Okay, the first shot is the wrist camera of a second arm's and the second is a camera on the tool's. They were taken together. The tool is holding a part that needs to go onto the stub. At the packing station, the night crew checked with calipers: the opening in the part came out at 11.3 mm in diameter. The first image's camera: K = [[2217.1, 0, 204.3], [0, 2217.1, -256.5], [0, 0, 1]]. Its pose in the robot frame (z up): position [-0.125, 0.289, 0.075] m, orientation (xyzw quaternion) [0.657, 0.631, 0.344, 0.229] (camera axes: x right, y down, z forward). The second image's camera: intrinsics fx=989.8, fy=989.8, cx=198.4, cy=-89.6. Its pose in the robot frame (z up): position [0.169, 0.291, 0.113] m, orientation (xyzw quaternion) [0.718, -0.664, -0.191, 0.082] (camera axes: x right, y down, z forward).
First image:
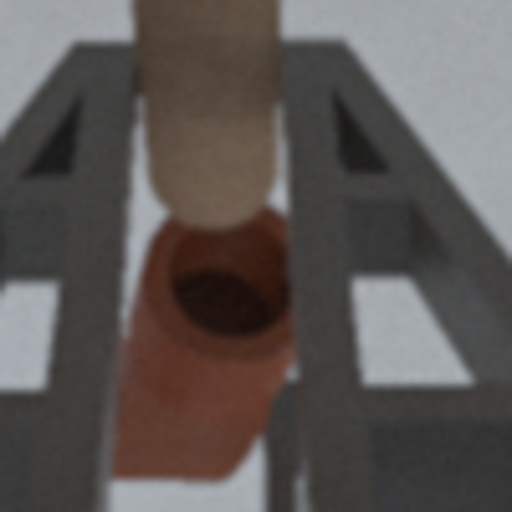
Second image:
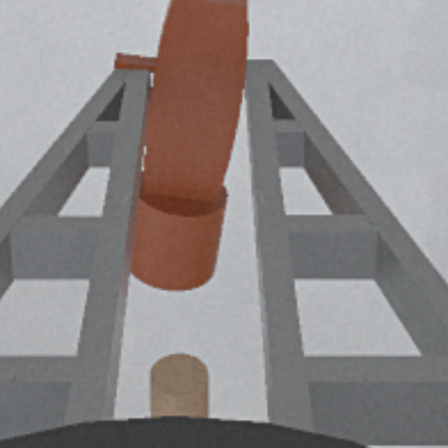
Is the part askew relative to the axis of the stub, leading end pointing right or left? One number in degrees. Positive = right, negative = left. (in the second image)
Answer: -8.6

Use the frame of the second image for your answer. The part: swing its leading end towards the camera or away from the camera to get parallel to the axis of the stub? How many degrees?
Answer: 0.3° towards

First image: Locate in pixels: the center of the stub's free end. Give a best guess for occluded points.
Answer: x=212, y=166

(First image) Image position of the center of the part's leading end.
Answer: x=232, y=276

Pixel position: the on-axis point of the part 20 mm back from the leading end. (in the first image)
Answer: x=202, y=358

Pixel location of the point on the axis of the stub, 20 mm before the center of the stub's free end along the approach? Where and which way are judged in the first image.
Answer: x=216, y=265

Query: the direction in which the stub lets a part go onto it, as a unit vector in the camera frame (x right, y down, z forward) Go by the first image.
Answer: [-0.02, -0.58, -0.81]

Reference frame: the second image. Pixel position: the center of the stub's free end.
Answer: x=178, y=374

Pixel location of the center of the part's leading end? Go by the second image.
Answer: x=169, y=261

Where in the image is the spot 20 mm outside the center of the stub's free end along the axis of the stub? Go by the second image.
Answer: x=177, y=277

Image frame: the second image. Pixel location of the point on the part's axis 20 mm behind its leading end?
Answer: x=185, y=158

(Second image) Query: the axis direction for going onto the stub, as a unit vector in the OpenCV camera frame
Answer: [0.01, 0.96, 0.28]

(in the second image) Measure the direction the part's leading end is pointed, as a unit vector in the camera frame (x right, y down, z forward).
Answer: [-0.14, 0.95, 0.28]

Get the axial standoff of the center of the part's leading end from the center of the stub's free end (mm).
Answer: 23

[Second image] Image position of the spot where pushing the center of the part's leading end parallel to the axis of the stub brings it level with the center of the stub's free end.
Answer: x=171, y=373

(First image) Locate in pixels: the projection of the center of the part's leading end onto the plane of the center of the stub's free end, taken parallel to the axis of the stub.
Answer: x=229, y=163
